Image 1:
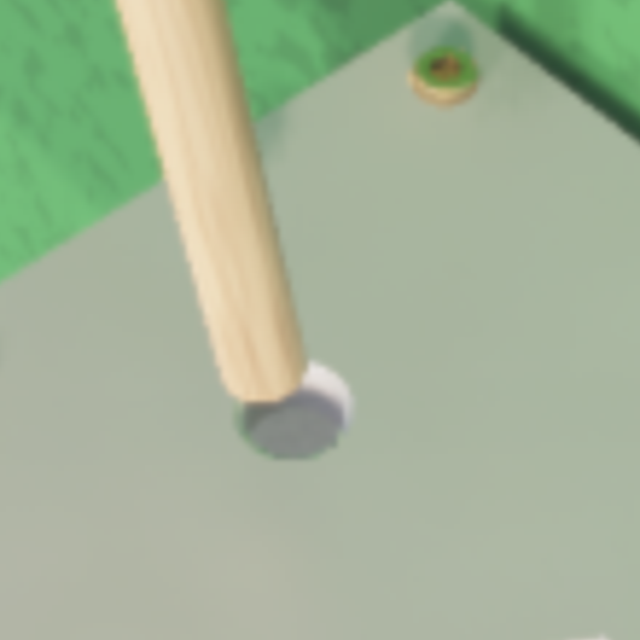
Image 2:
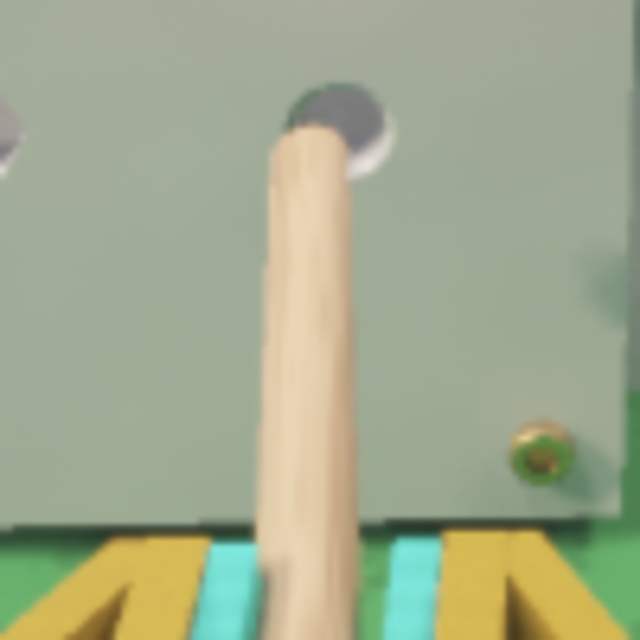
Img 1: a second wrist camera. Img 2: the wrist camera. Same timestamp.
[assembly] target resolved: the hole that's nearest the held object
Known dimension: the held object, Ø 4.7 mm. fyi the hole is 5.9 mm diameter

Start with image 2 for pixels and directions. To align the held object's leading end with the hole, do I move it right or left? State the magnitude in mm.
right, 1 mm
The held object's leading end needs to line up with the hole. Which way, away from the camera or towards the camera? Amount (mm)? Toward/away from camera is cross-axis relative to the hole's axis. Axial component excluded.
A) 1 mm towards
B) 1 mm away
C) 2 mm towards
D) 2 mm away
D
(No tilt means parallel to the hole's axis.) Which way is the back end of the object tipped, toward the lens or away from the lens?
Toward the lens
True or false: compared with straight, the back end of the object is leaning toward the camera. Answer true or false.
true
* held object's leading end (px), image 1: x=265, y=371
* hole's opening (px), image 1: x=292, y=409
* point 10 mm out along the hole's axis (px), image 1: x=286, y=305
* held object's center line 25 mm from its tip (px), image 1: x=181, y=37
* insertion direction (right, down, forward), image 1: [0.07, 0.65, 0.76]
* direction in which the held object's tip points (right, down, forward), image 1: [0.18, 0.68, 0.71]
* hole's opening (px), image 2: x=339, y=131
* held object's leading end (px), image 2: x=310, y=158
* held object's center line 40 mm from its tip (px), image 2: x=307, y=606
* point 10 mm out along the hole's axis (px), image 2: x=323, y=220
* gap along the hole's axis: 7 mm
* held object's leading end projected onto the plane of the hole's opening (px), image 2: x=323, y=97
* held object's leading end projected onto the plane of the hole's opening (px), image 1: x=271, y=444
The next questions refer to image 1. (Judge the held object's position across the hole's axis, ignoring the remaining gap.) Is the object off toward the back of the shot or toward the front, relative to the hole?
Toward the front
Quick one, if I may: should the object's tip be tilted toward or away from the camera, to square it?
Away
